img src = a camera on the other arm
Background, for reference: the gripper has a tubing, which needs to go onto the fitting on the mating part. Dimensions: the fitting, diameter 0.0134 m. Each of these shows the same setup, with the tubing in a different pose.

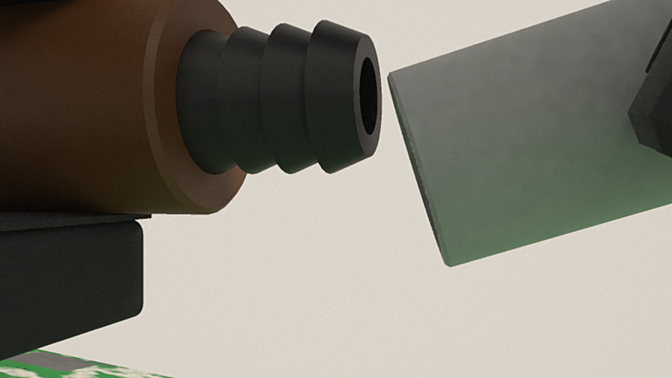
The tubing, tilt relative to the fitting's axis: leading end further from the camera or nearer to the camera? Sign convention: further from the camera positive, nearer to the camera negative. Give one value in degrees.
-12

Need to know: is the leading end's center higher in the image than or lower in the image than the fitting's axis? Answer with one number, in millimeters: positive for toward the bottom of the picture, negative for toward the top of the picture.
6.3

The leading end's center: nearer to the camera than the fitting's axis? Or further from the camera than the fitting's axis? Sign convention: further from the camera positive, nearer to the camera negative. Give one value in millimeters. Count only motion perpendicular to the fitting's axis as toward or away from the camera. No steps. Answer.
-2.2

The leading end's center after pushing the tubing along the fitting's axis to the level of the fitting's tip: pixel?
(364, 171)

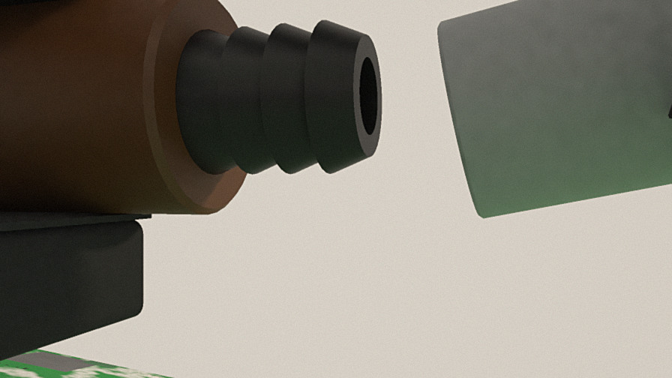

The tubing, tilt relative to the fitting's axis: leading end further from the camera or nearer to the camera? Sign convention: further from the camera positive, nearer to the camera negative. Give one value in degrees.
-2

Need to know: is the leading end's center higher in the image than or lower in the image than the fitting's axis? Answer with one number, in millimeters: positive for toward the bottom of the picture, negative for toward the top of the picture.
2.4

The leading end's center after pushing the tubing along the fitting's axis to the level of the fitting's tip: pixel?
(369, 124)

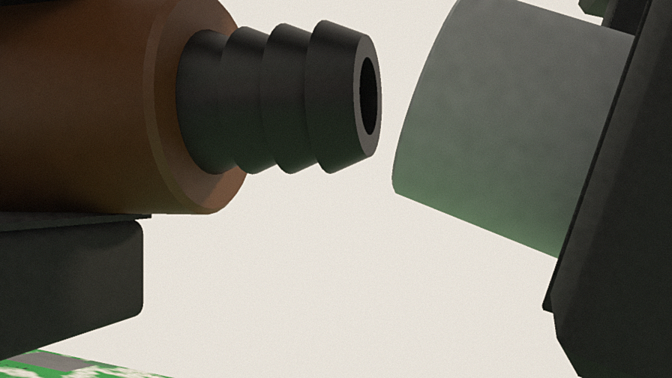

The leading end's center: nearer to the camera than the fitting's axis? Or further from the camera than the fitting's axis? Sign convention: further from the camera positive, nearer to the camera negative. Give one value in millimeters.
-4.1

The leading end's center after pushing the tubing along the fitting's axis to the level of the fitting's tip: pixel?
(357, 96)

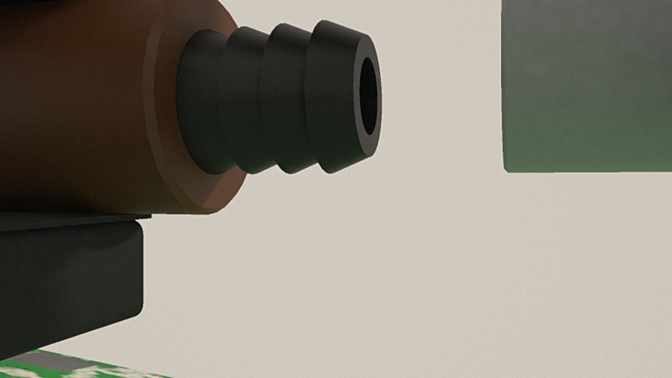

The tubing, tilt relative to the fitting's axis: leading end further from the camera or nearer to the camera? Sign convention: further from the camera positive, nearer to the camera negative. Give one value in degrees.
0

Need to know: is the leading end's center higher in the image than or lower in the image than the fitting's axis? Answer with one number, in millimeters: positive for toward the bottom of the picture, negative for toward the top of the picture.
-1.7

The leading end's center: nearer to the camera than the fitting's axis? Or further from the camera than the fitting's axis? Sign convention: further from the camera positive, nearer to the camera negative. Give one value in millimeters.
-0.8

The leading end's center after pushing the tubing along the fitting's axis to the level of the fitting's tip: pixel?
(366, 76)

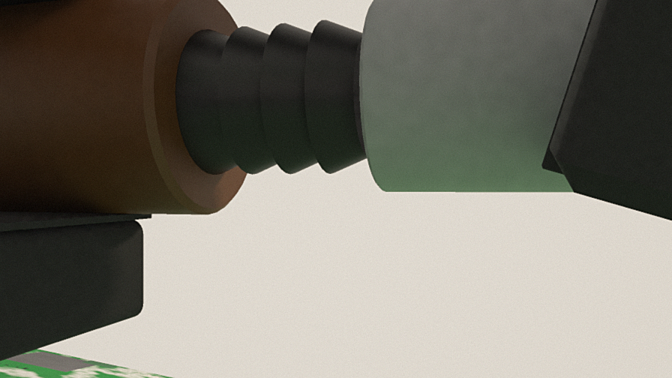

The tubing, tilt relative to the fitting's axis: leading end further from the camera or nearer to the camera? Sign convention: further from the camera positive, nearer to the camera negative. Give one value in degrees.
0

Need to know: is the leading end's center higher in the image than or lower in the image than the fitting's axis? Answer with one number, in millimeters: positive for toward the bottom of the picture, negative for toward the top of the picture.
0.0

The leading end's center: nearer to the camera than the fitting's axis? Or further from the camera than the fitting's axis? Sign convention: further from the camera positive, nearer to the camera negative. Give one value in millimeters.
0.0

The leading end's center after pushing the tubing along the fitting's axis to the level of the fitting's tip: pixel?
(369, 96)

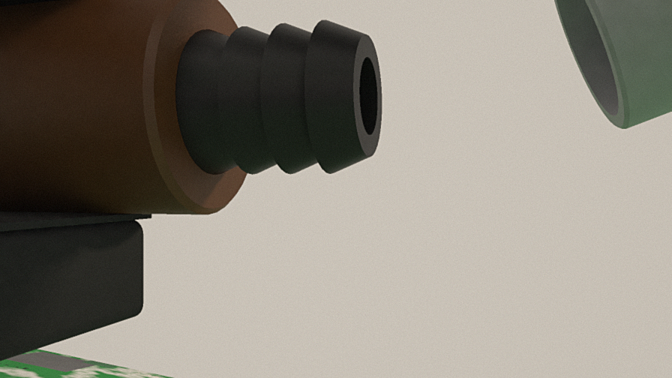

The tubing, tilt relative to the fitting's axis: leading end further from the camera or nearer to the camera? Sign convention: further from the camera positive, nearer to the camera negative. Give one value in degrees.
-5

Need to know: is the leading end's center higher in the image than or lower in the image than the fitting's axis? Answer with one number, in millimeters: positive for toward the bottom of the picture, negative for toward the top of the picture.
-3.7

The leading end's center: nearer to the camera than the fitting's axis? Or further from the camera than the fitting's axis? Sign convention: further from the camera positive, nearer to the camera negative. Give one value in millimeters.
5.2

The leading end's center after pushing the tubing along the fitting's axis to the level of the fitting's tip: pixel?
(380, 53)

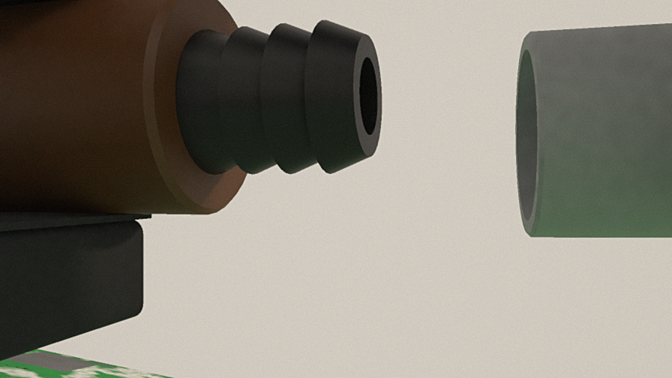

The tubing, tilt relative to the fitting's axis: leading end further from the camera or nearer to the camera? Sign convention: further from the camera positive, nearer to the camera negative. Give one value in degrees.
-6

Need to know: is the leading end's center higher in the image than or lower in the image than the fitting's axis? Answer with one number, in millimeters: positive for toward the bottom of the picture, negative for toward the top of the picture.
3.7

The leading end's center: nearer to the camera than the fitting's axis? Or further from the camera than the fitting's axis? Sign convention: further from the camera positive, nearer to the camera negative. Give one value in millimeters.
0.2

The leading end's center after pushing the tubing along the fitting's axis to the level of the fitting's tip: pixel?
(370, 139)

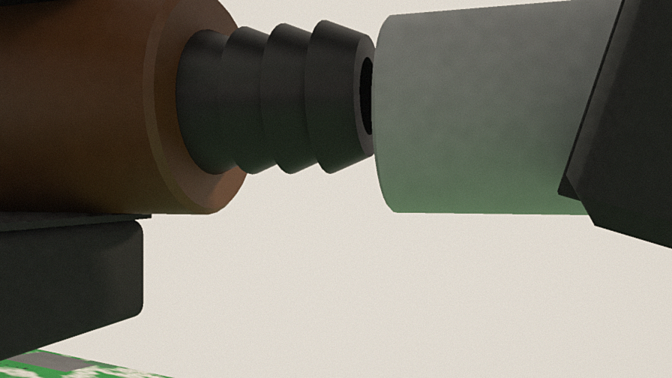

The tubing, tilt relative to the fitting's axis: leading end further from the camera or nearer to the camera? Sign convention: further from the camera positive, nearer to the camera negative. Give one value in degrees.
0

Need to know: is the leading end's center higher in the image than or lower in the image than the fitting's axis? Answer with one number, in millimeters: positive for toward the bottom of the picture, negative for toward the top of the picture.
1.7

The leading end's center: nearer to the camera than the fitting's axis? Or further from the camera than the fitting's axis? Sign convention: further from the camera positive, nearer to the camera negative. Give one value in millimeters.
-0.6

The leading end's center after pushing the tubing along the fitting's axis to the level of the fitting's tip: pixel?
(368, 116)
